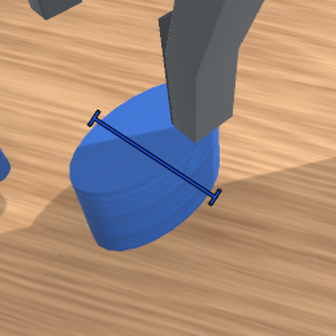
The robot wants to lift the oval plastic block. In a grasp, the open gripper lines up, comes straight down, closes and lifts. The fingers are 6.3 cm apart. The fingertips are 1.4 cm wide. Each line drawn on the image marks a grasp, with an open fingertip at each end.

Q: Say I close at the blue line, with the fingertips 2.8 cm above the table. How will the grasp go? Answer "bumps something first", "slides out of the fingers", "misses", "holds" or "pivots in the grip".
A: holds
